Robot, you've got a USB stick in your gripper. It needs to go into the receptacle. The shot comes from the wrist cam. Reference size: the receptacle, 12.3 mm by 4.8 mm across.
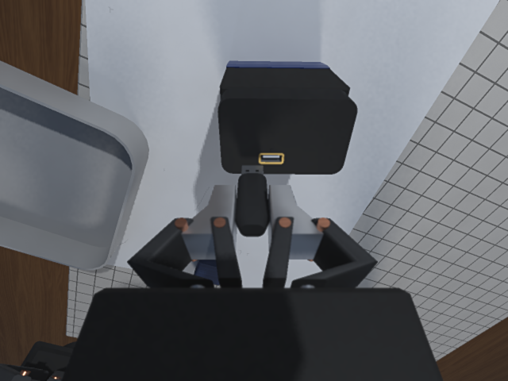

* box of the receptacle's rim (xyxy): [260, 154, 282, 162]
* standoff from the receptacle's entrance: 6.2 mm
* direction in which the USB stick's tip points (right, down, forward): [0.00, -0.61, 0.79]
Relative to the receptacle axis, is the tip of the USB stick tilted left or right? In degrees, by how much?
0°
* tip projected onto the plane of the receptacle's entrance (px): (252, 163)
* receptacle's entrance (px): (271, 158)
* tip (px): (252, 168)
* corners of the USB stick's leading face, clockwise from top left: (241, 165), (262, 165), (262, 172), (241, 172)
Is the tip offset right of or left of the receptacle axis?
left
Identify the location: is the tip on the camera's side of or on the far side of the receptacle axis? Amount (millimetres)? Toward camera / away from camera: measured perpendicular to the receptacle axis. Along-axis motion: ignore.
2.4 mm to the far side
